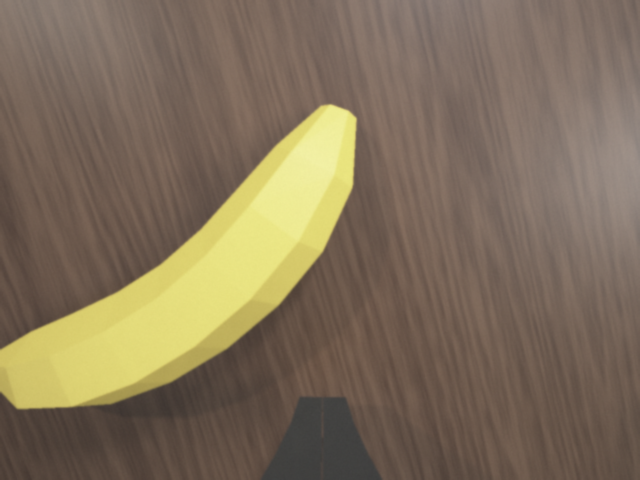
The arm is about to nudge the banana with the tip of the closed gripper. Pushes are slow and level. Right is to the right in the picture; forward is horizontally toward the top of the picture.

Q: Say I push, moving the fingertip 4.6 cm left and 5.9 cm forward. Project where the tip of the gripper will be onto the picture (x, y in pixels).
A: [141, 194]

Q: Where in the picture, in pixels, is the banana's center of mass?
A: [185, 293]

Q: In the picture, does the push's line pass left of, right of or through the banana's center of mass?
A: Right of it

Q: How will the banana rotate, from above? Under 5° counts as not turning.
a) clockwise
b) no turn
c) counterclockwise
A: c

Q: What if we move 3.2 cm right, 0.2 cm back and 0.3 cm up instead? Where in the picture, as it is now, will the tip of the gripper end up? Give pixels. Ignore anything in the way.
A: [444, 433]

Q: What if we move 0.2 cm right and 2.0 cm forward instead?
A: [330, 344]

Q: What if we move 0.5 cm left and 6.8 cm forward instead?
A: [304, 160]
